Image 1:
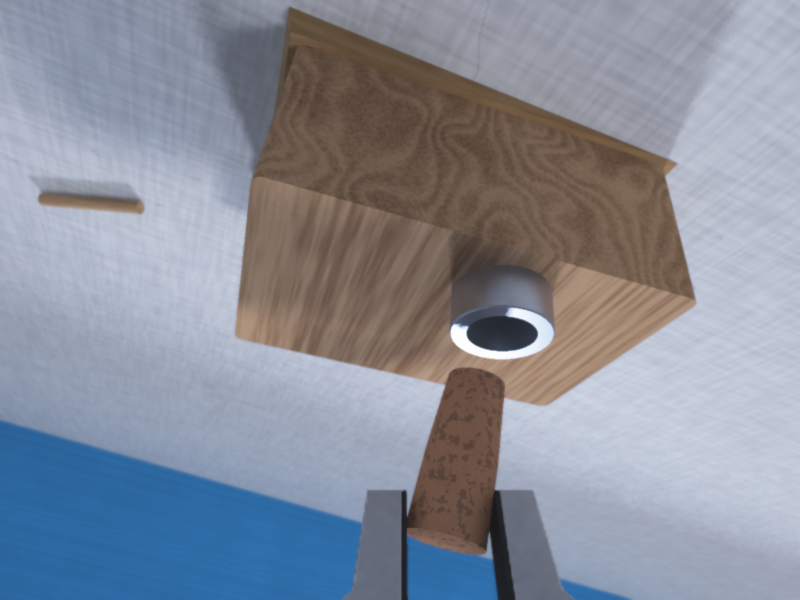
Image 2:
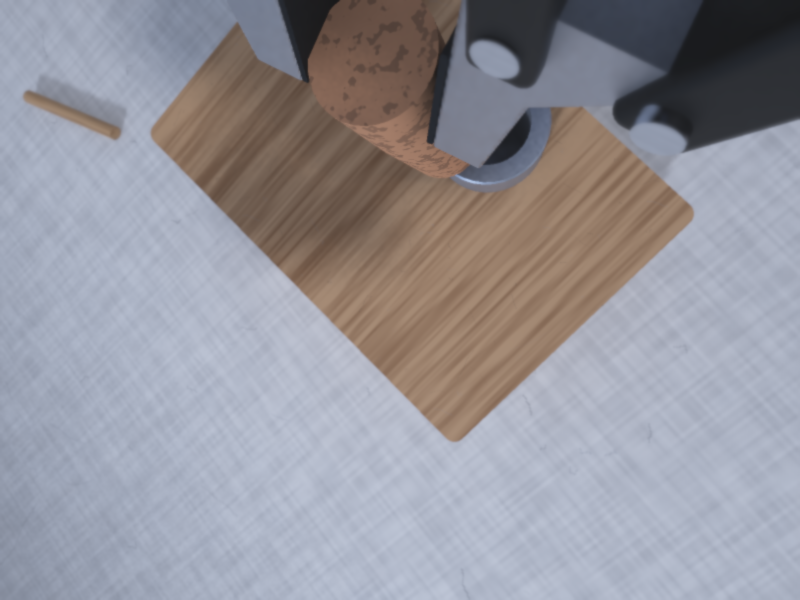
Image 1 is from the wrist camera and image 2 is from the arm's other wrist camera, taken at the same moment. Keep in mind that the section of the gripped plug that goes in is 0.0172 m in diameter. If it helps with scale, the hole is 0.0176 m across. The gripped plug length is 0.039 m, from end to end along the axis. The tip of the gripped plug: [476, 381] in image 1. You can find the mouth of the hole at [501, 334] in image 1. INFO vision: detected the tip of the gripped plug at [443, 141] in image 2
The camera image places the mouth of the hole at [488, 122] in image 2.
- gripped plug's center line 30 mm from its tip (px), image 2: [393, 82]
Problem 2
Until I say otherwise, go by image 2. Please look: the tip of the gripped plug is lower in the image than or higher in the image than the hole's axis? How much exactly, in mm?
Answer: lower, 5.7 mm
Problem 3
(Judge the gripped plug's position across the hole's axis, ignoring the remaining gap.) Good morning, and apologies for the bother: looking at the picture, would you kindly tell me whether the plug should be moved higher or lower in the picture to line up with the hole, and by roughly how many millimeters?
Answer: Higher, by 5.7 mm
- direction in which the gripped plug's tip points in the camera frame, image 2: [0.32, 0.01, 0.95]
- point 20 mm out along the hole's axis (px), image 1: [502, 410]
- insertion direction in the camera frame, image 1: [0.09, -0.83, 0.55]
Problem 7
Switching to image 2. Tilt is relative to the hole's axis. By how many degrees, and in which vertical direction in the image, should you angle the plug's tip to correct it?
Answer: 3.5° up
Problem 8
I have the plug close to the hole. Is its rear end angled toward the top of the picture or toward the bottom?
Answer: Top
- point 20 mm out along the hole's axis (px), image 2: [486, 91]
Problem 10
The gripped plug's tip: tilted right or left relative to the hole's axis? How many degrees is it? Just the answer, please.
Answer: right, 8.5°
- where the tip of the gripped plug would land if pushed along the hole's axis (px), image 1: [477, 350]
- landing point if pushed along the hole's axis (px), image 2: [447, 151]
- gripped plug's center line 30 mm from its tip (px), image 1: [452, 501]
